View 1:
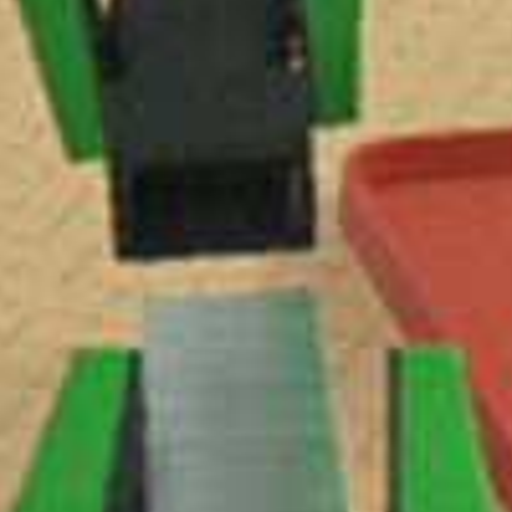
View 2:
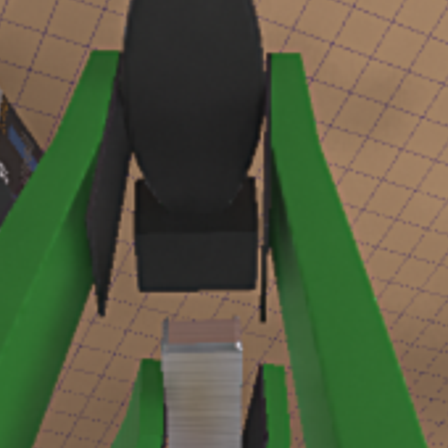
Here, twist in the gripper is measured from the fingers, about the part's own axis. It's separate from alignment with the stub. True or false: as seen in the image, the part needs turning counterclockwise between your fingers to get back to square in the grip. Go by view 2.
False
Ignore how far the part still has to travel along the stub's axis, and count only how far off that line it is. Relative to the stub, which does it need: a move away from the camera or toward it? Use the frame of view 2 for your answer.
away
